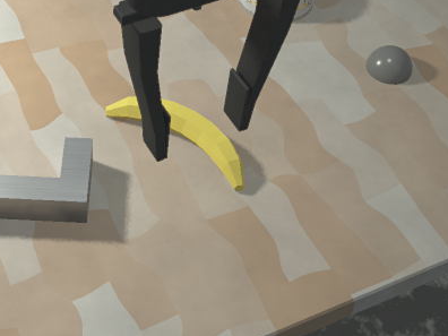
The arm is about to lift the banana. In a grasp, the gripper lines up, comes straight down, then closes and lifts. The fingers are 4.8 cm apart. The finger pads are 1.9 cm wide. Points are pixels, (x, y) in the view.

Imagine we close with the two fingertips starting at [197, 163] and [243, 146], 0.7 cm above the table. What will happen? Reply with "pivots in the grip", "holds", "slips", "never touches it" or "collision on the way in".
holds
